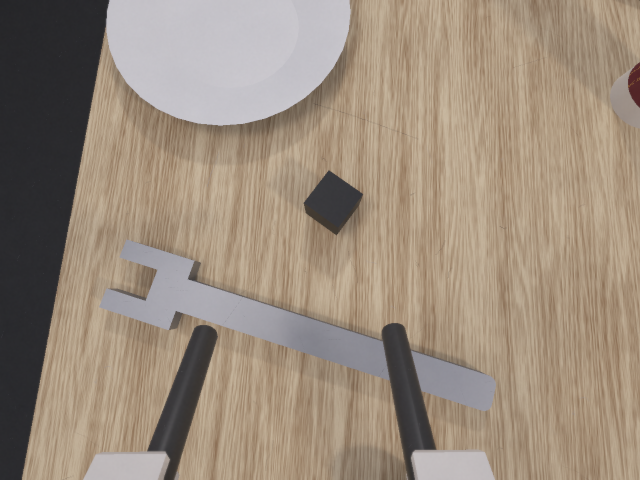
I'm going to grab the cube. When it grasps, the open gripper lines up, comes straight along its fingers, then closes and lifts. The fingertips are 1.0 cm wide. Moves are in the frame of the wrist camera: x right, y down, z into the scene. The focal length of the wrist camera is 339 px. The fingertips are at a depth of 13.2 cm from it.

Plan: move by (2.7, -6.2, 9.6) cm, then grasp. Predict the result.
It's held firmly, and lifts cleanly.

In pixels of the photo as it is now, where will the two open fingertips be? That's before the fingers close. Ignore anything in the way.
(301, 201) and (396, 200)

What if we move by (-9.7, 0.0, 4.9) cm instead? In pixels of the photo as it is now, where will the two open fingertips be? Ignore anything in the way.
(64, 307) and (183, 306)

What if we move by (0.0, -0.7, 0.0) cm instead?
(217, 315) and (381, 313)
